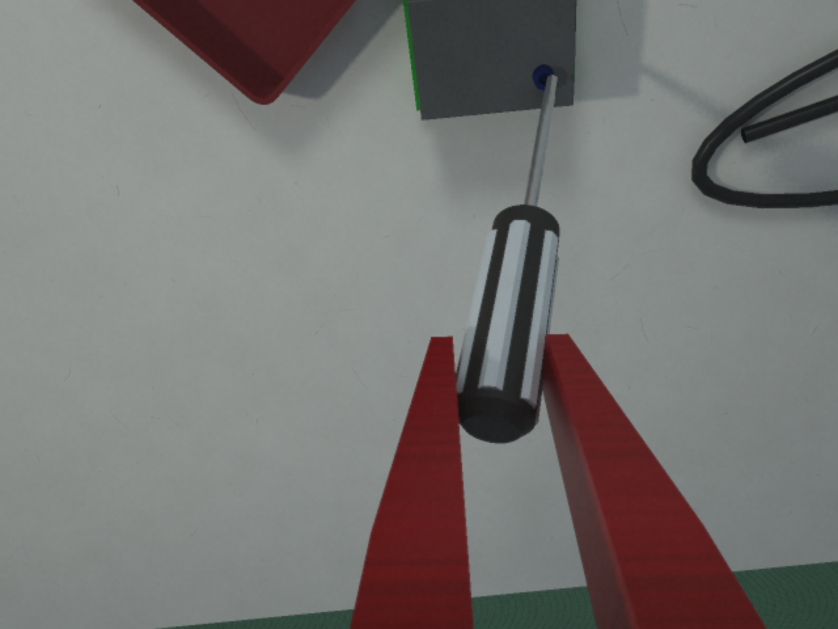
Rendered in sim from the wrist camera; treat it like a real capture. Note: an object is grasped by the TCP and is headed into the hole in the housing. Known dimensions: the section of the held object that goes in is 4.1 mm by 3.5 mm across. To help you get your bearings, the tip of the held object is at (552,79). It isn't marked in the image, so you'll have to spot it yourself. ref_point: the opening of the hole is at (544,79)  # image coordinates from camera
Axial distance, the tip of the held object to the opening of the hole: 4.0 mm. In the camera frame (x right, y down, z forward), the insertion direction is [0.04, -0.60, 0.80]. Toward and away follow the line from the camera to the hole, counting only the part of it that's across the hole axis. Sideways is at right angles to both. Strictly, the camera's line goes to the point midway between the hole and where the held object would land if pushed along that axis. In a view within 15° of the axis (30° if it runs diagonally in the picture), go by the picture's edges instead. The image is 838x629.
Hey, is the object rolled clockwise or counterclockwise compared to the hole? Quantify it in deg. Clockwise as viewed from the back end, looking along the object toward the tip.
Can't tell exactly from this view: somewhere between 16° clockwise and 12° counterclockwise. A closer look or another angle would help.

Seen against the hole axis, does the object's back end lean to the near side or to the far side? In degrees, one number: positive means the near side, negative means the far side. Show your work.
Tip at (552,79)
50 mm back along its center line: (536,172)
If it were straight, that would be at (572,131)
The difference has a component of 26.4 px to the far side
At about 3.13 px/mm, that's 26.4 / 3.13 = 8.4 mm
Its back end leans asin(8.4 / 50) = 10° that way, so its tip points to the near side
Answer: -10

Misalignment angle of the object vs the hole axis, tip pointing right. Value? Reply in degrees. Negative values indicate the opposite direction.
16
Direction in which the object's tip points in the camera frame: [0.21, -0.79, 0.58]
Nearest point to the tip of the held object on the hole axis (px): (545,82)
